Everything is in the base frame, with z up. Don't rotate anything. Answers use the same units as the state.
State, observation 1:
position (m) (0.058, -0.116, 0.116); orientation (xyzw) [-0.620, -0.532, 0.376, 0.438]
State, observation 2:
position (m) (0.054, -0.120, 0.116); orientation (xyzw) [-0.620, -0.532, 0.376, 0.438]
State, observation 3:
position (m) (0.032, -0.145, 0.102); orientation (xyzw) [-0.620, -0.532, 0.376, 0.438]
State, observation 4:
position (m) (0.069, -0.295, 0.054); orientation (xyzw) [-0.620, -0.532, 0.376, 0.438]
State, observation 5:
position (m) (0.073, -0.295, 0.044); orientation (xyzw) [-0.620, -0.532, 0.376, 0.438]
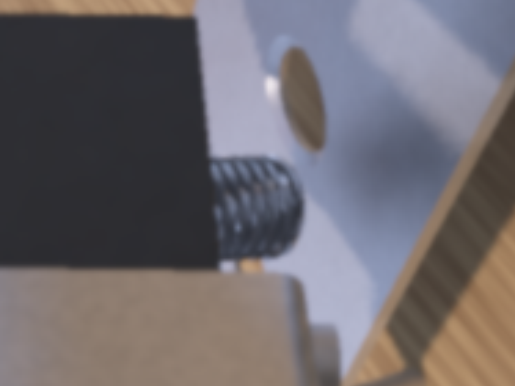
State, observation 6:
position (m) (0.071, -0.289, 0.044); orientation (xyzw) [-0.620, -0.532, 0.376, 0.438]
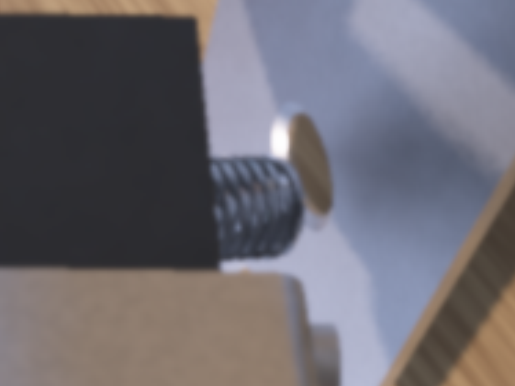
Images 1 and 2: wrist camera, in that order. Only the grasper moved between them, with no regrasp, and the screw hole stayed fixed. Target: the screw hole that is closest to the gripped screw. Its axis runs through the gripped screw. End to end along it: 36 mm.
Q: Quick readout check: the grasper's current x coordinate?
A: 0.071
